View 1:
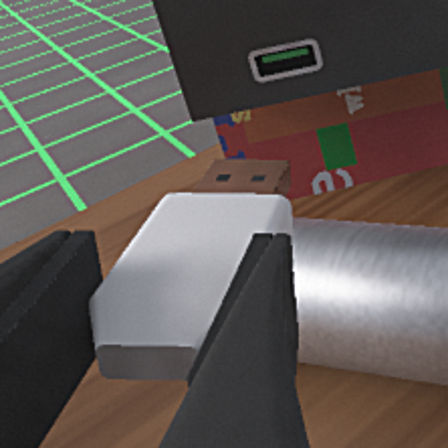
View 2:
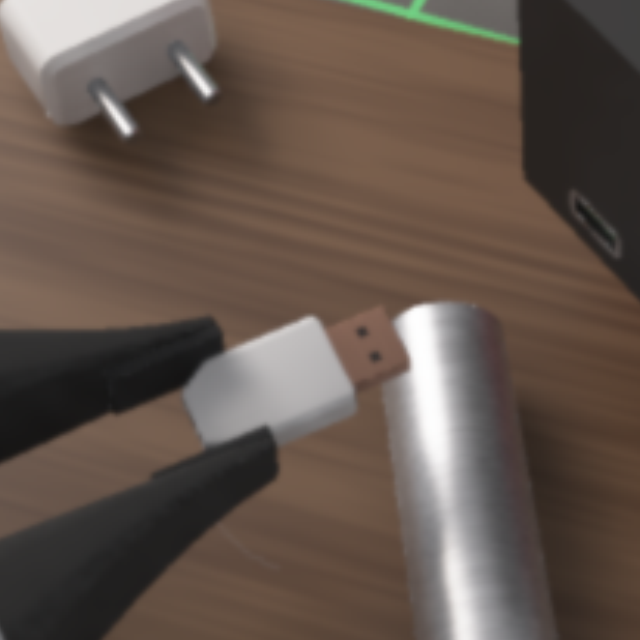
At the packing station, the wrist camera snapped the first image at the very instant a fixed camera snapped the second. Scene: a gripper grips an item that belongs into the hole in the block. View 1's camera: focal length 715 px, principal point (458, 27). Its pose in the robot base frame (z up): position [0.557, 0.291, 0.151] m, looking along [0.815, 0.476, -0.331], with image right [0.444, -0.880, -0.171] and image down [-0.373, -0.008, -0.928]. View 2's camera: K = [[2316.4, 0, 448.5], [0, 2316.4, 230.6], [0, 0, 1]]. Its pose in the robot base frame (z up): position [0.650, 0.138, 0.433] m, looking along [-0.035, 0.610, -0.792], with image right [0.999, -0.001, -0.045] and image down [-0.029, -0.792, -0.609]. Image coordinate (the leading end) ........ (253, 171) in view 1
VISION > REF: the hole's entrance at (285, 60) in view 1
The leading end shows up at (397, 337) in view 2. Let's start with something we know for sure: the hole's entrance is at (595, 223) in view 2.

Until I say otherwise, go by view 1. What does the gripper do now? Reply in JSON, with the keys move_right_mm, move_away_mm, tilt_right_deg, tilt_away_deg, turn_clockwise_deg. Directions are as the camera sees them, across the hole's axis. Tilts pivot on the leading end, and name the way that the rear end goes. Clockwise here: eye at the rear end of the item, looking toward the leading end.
{"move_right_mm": 0.7, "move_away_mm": -3.0, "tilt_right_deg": 8, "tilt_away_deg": -4, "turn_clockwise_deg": -10}
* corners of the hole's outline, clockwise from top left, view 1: (253, 56), (312, 43), (317, 65), (259, 77)
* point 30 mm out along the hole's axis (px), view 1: (270, 122)
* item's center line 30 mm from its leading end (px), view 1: (181, 303)
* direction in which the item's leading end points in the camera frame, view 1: [0.01, -0.33, 0.94]
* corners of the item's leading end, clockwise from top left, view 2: (383, 304), (412, 360), (412, 370), (383, 315)
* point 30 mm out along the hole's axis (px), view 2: (459, 304)
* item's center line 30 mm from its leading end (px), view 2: (241, 403)
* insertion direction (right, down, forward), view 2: [0.82, -0.48, 0.32]
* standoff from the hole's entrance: 42 mm
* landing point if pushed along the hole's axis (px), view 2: (588, 224)
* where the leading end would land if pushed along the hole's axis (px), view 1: (279, 72)

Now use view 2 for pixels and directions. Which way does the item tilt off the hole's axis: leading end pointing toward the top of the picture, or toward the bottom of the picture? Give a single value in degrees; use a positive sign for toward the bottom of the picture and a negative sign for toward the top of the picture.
8

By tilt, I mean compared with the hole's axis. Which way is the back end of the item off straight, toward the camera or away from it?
Away from the camera, by 4°.

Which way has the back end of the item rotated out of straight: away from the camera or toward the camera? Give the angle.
Away from the camera, 4°
